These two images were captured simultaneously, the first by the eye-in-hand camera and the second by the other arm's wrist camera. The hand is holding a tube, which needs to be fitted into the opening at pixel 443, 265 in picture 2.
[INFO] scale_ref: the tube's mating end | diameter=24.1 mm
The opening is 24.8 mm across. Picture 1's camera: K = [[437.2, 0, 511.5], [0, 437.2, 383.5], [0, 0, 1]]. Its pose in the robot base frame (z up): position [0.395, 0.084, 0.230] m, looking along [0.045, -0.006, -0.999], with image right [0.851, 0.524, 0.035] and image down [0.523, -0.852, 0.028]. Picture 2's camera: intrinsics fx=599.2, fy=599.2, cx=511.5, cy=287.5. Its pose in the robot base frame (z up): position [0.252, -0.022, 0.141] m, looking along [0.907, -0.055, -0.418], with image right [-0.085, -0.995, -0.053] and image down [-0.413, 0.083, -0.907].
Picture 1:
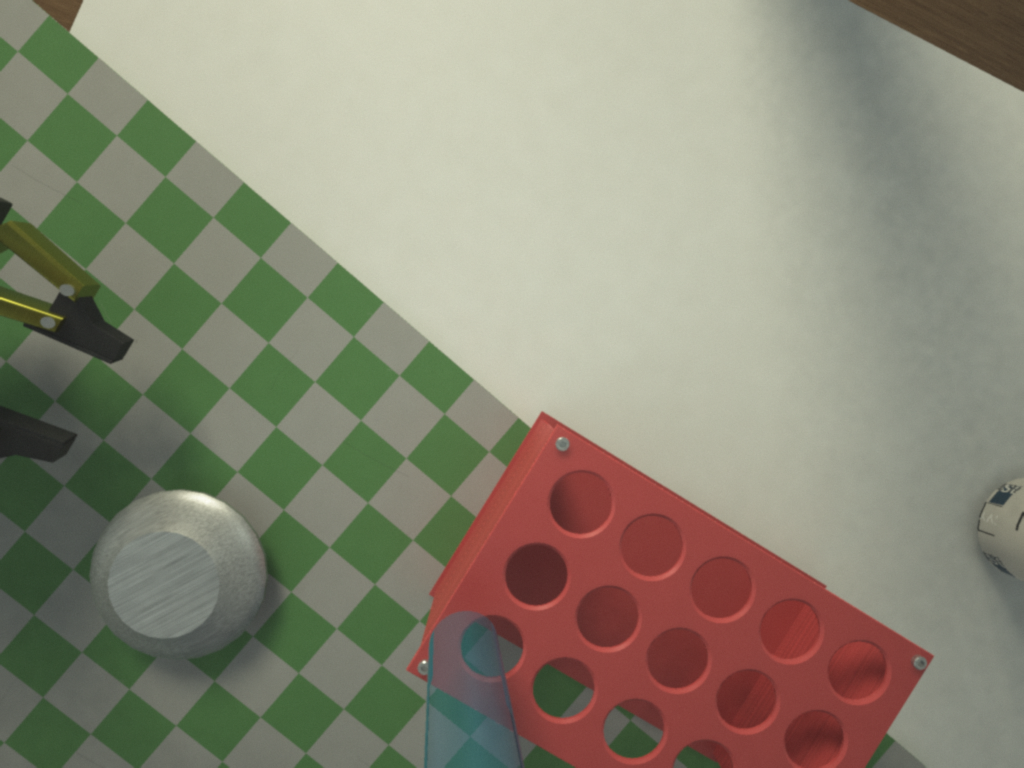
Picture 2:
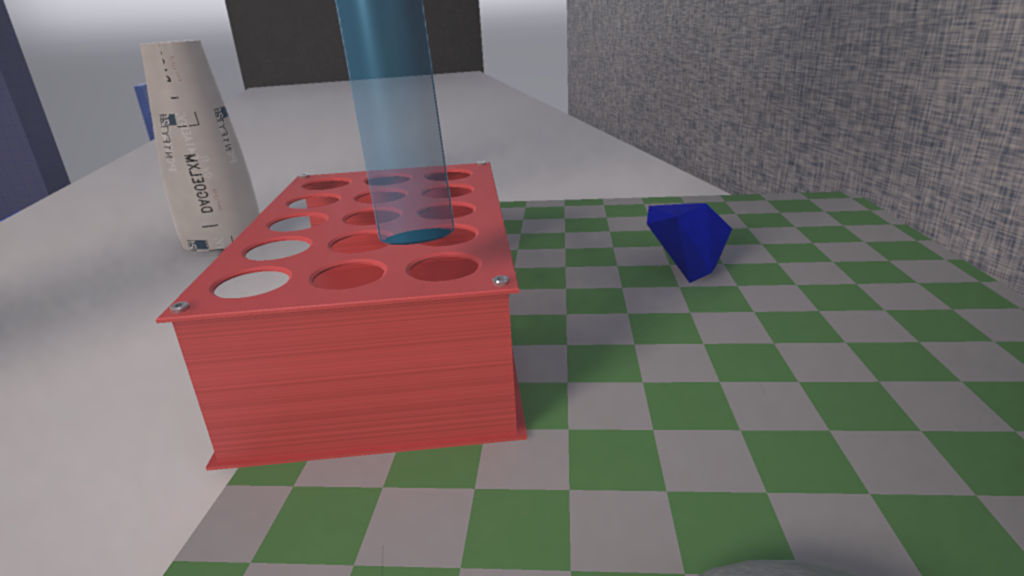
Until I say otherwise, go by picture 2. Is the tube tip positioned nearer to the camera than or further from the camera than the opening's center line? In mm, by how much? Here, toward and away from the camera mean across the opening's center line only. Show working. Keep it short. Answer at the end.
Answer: Picture 2: tip at (417, 236), opening at (443, 265)
Picture 1: tip at (463, 642), opening at (492, 648)
Let g be the gap along the axis, d the offset away from picture 2's camera, and s the offset to the right in picture 2
s ≈ -7.5 mm
In picture 2 it looks 10.2 mm out along the axis: 0.93 g + 0.38 d + 0.01 s = 10.2
In picture 1 it looks -10.1 mm across the axis (right is positive): 0.9 d - 0.44 s = -10.1
Solving: g = 17.1 mm, d = -14.9 mm
=> Nearer, 14.9 mm
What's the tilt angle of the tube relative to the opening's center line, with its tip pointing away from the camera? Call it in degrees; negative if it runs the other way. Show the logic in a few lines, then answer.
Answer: If it were straight, the tube would be seen about 71° from end-on
It's seen about 78° from end-on
Its back end leans 78 - 71 = 7° further from the camera, so its tip points nearer to the camera
=> -7
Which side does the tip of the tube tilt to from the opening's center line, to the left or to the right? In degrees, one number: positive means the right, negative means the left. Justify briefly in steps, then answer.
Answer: Tip at (417, 236)
50 mm back along its center line: (390, 70)
If it were straight, that would be at (396, 70)
The difference has a component of 6.6 px to the left
At about 3.51 px/mm, that's 6.6 / 3.51 = 1.9 mm
Its back end leans asin(1.9 / 50) = 2° that way, so its tip points to the right
=> 2
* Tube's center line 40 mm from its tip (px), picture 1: (471, 738)
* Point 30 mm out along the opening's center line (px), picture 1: (491, 707)
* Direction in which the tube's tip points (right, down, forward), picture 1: [-0.16, -0.05, 0.99]
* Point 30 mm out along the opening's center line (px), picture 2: (434, 182)
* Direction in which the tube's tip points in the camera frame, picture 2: [0.11, 0.95, 0.31]
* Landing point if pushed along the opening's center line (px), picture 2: (423, 285)
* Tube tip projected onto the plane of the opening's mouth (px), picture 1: (466, 615)
